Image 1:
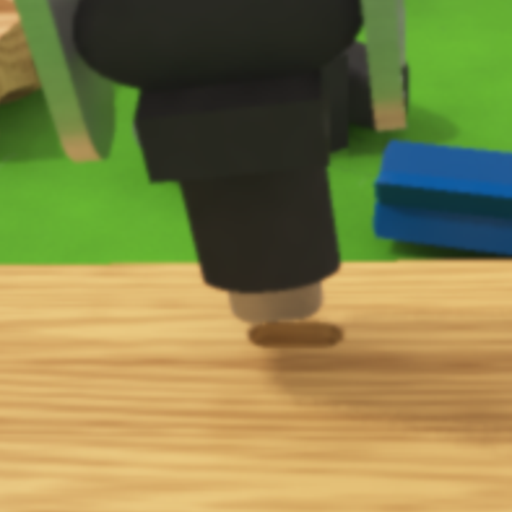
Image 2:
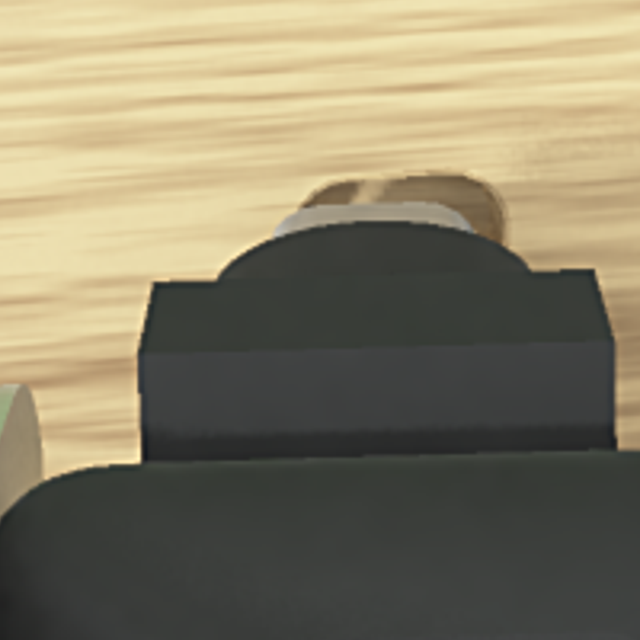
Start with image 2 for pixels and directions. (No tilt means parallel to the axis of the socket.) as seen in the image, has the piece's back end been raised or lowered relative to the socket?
it's been lowered.

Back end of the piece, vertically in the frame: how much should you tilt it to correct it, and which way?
10°, up

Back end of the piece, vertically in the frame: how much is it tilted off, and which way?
10°, down

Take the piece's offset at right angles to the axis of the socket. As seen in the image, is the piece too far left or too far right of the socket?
Too far left

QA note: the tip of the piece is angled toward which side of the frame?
Right

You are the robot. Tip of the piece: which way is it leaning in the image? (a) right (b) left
a

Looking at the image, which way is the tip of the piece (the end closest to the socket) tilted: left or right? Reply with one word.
right
